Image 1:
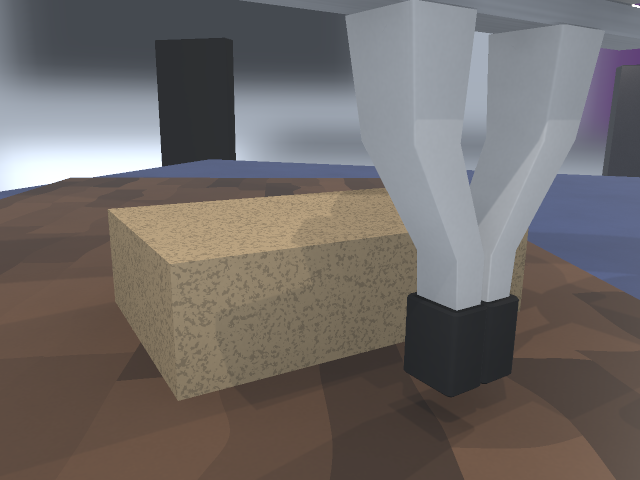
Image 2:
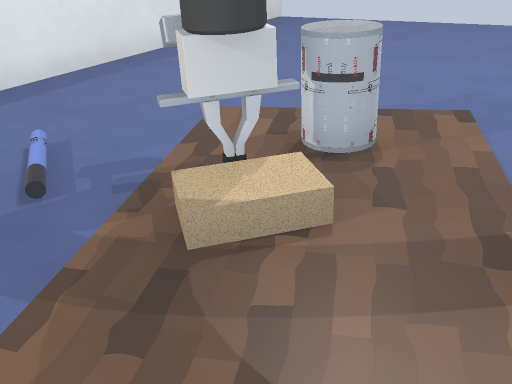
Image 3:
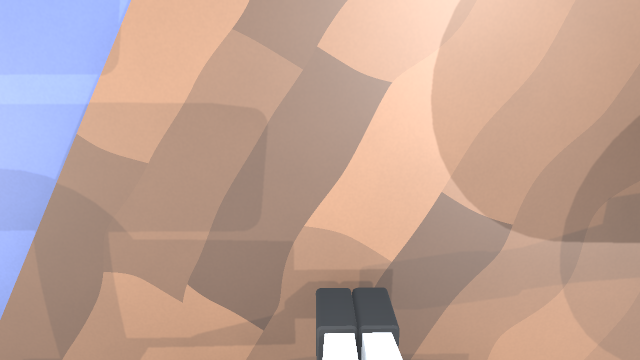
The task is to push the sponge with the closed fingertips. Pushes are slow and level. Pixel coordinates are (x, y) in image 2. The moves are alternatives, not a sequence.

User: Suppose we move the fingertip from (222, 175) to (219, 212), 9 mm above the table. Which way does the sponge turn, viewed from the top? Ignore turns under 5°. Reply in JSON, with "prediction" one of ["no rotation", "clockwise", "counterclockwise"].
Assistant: {"prediction": "counterclockwise"}

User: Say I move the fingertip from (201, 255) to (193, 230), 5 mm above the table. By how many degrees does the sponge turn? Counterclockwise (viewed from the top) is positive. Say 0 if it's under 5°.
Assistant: -16

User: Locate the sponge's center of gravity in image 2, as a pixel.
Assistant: (249, 196)

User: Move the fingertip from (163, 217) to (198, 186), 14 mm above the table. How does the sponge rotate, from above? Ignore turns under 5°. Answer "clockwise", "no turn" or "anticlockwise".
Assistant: clockwise

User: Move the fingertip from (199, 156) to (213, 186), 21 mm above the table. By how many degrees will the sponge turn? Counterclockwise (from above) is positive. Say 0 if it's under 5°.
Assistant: 18

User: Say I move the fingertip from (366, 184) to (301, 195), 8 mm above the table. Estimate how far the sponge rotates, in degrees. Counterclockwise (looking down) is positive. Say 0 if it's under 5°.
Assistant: 0

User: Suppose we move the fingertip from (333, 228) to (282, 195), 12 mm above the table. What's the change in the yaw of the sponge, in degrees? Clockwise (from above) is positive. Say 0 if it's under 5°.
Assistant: -21

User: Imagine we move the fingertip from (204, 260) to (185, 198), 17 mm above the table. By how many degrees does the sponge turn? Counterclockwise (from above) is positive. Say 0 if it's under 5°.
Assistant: -33

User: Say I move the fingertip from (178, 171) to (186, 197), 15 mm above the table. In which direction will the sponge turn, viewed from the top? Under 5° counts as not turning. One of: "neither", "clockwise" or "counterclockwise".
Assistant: counterclockwise

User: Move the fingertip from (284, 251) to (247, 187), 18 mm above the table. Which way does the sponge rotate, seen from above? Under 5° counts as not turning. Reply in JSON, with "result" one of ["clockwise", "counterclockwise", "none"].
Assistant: {"result": "none"}

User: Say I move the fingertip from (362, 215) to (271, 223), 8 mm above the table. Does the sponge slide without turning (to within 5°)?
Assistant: Yes

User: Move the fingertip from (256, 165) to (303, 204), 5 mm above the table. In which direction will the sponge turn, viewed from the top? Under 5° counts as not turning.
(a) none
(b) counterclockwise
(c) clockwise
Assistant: c
